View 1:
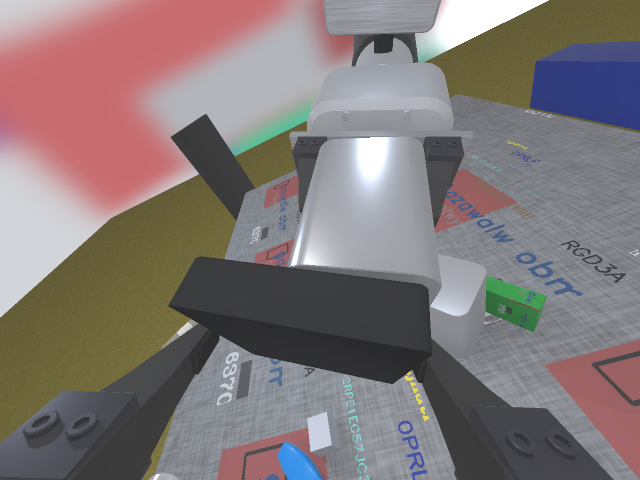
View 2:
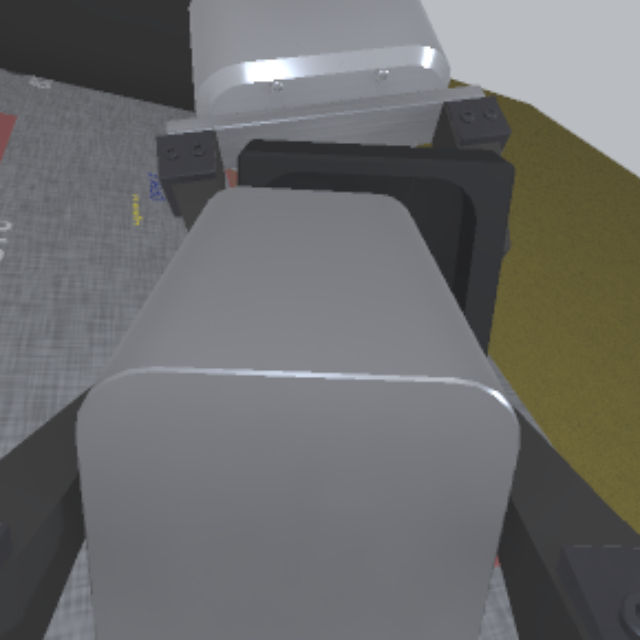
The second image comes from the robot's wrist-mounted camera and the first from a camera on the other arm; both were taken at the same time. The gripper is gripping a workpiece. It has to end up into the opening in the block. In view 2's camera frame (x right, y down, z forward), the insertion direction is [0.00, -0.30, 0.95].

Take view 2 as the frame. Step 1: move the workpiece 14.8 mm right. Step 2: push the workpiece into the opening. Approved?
Yes. It's already straight, so go ahead.
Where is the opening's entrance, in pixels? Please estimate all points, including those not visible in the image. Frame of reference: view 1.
(320, 308)
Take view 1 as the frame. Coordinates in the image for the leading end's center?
(358, 301)
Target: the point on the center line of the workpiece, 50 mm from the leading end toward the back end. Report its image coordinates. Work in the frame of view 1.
(365, 209)
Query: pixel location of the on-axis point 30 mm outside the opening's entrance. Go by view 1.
(332, 246)
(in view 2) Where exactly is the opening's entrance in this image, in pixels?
(361, 279)
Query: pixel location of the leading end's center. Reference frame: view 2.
(304, 286)
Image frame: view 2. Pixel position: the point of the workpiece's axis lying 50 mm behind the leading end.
(300, 423)
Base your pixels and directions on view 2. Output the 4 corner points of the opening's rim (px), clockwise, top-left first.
(253, 169), (482, 179), (455, 375), (253, 367)
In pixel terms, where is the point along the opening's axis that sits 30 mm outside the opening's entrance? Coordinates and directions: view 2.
(368, 340)
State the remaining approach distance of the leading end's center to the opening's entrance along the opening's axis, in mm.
5.4 mm
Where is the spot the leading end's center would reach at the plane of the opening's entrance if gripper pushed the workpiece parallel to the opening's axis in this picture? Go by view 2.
(305, 277)
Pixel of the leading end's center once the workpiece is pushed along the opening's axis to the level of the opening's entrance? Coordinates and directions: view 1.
(357, 314)
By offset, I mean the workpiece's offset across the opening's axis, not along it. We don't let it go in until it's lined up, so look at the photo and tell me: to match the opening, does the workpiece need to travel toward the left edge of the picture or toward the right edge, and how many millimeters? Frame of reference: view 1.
Toward the left edge, 14.8 mm
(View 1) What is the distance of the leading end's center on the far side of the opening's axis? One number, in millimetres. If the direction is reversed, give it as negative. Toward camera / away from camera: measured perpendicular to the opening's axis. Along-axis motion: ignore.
-1.3
